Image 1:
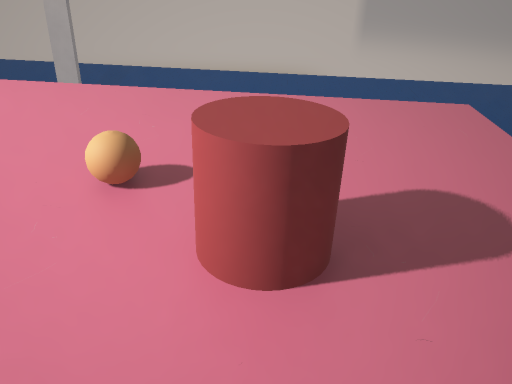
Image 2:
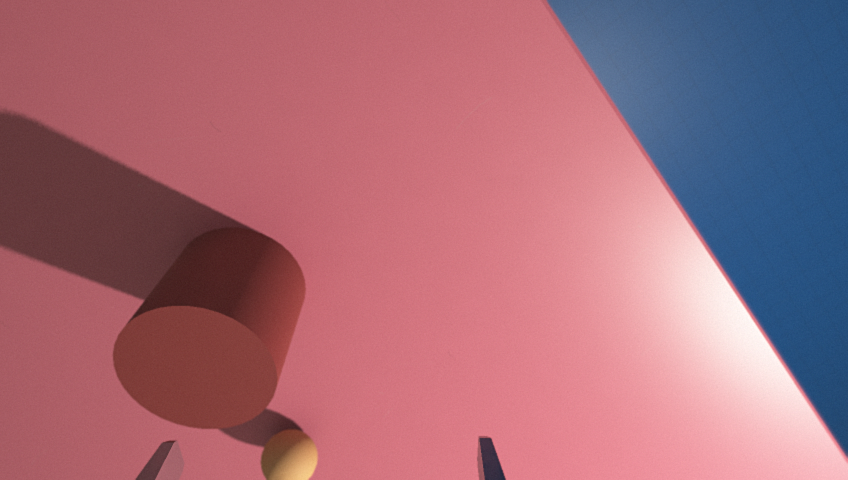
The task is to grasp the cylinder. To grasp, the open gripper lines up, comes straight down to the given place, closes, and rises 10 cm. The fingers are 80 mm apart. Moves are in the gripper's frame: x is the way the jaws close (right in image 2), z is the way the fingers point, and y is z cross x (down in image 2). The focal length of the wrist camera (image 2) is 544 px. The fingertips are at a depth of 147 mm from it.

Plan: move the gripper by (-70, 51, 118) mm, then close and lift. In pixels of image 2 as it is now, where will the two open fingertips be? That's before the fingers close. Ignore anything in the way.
(151, 333) and (310, 331)

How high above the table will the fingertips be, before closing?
25 mm

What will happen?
It's held firmly, and lifts cleanly.

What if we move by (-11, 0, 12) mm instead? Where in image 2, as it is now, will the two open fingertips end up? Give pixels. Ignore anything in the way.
(158, 419) and (436, 415)

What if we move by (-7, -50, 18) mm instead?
(137, 257) and (451, 253)

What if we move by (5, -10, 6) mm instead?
(199, 408) and (493, 403)

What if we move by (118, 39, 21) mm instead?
(579, 476) and (813, 473)
